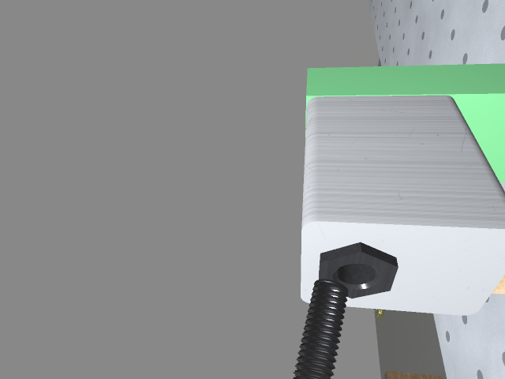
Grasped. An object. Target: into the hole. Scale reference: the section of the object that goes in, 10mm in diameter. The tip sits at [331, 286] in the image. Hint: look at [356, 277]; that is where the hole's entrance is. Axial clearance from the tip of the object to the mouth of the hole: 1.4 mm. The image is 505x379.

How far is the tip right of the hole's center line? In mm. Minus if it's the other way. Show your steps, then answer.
Tip at [331, 286], hole at [356, 277]
Gap along the axis ≈ 1.4 mm
Pushed straight in, it lands at [331, 281]
Its miss has a component of 25.3 px left
Scale that way ≈ 3.64 px/mm
Offset = 25.3 / 3.64 = 7.0 mm
Answer: -7.0
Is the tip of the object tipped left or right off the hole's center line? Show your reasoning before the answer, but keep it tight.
Tip at [331, 286]
20 mm back along its center line: [316, 360]
If it were straight, that would be at [333, 358]
The difference has a component of 18.2 px left
At about 4.09 px/mm, that's 18.2 / 4.09 = 4.4 mm
Its rear end leans asin(4.4 / 20) = 13° that way, so its tip points right
Answer: right
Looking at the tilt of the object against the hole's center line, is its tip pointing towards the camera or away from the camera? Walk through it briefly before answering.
If it were straight, the object would be seen about 58° from end-on
It's seen about 69° from end-on
Its rear end leans 69 - 58 = 11° away from the camera, so its tip points towards the camera
Answer: towards
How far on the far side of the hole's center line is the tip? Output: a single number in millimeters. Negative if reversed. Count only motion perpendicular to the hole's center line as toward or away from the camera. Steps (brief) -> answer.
Tip at [331, 286], hole at [356, 277]
Gap along the axis ≈ 1.4 mm
Pushed straight in, it lands at [331, 281]
Its miss has a component of 4.9 px away from the camera
Scale that way ≈ 1.98 px/mm
Offset = 4.9 / 1.98 = 2.5 mm
Answer: +2.5
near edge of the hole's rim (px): [356, 265]
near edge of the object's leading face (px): [329, 279]
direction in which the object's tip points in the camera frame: [0.31, -0.80, 0.52]
